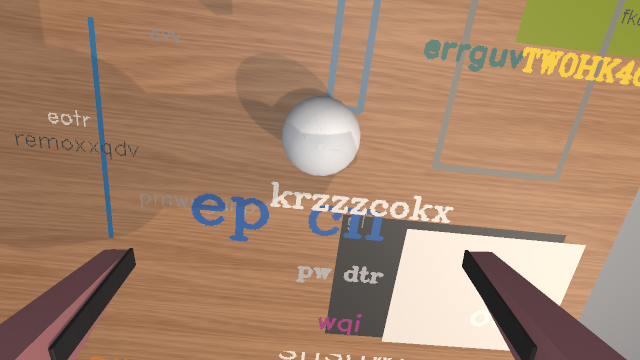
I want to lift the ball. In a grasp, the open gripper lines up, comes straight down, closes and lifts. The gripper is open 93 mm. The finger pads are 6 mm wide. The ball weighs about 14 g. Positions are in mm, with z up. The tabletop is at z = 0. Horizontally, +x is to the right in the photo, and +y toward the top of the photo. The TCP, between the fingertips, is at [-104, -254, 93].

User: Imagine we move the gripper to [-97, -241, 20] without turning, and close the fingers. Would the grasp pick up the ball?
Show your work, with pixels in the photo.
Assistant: Open fingertips: [214, 139] and [422, 142]
Their height above the table: 20 mm
Way in: clear.
The fingers overlap it by 15 mm from their tips.
Width at the pads: 34 mm
Once gripped, the pads press on it about 10° from head-on.
Weight: about 14 g
Center of mass: [320, 136], 2 mm horizontally from the middle of where it's gripped
The pads can hold that.
Answer: Yes.

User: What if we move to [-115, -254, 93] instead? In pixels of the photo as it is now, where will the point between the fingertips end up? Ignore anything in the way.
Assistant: [262, 257]

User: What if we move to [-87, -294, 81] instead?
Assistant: [352, 335]
